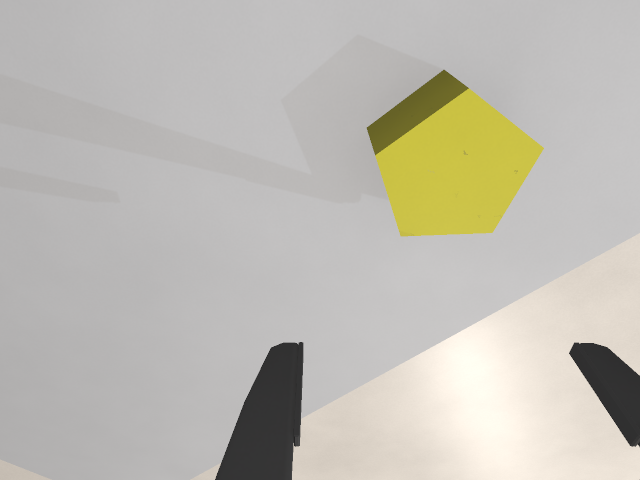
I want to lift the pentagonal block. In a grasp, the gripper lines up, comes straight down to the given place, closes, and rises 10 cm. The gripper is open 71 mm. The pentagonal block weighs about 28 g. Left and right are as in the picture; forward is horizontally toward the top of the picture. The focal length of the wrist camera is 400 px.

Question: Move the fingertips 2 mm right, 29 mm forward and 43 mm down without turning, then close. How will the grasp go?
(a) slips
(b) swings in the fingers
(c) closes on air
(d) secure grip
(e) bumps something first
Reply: d
